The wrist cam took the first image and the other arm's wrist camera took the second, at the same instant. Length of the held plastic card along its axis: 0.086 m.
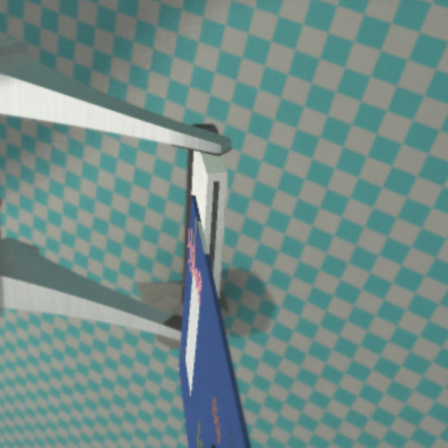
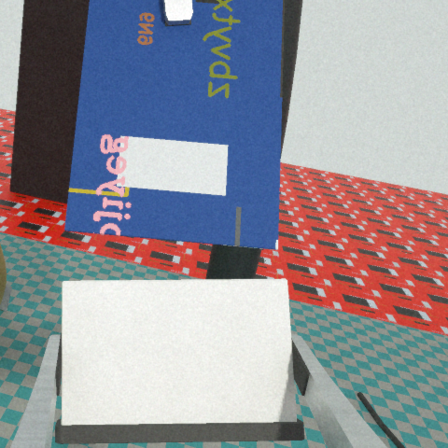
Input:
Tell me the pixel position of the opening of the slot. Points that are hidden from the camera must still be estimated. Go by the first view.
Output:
(210, 275)
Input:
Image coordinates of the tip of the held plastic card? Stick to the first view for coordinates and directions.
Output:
(186, 288)
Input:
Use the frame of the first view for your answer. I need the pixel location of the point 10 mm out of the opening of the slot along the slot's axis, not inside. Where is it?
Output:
(214, 293)
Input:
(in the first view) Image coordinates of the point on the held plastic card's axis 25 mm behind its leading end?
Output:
(196, 349)
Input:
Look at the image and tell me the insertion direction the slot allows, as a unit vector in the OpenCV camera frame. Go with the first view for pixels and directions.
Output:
[0.02, -0.49, 0.87]
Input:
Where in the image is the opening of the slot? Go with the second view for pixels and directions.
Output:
(173, 280)
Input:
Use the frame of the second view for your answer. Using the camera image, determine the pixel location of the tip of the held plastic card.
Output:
(170, 240)
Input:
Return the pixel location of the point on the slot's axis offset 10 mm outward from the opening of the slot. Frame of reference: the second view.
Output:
(172, 242)
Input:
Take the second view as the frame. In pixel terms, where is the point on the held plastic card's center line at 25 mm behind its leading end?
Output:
(176, 146)
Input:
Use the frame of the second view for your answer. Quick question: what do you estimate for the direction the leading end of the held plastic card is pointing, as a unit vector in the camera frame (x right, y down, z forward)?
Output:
[-0.09, 0.98, -0.19]
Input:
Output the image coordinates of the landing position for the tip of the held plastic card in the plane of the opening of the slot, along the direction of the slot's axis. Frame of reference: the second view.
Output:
(171, 278)
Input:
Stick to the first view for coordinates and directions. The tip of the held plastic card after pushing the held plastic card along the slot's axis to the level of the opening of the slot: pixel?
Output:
(183, 270)
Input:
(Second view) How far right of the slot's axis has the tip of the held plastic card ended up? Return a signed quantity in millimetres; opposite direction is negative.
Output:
-0.5
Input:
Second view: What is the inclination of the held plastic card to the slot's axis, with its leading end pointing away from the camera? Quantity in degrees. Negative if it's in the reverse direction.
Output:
-2.2
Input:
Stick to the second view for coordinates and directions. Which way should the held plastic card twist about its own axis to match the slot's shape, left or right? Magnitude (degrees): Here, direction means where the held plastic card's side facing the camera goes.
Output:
1.0 degrees right
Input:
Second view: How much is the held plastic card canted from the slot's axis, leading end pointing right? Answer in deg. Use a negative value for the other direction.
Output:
-5.6
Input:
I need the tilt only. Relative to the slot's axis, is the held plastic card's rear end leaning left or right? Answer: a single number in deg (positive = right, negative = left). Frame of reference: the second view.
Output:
5.6
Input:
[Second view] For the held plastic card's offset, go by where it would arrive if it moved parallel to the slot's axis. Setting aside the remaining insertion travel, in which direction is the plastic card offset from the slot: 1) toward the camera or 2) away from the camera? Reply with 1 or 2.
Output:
1
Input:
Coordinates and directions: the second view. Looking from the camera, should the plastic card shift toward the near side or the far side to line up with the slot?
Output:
Far side
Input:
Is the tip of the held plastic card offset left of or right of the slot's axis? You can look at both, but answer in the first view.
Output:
Left
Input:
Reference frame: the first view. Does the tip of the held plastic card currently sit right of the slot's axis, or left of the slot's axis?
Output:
Left
